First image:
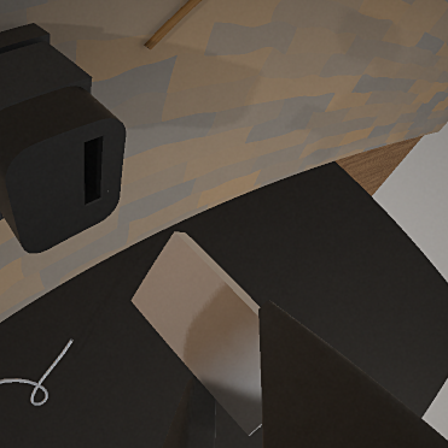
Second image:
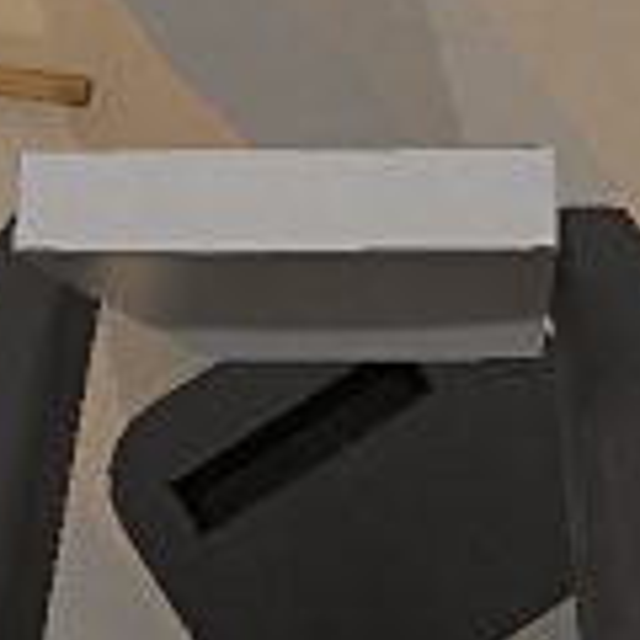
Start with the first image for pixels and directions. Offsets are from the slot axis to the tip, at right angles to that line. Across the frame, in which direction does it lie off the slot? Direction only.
left
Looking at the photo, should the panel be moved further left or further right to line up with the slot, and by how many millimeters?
Further right, 4.3 mm
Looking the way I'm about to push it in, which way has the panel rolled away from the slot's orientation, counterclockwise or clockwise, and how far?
Clockwise, 33°.
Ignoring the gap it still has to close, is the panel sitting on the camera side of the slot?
No
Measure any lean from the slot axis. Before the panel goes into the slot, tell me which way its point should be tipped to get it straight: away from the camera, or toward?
Toward
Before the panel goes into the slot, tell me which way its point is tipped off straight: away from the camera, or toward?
Away
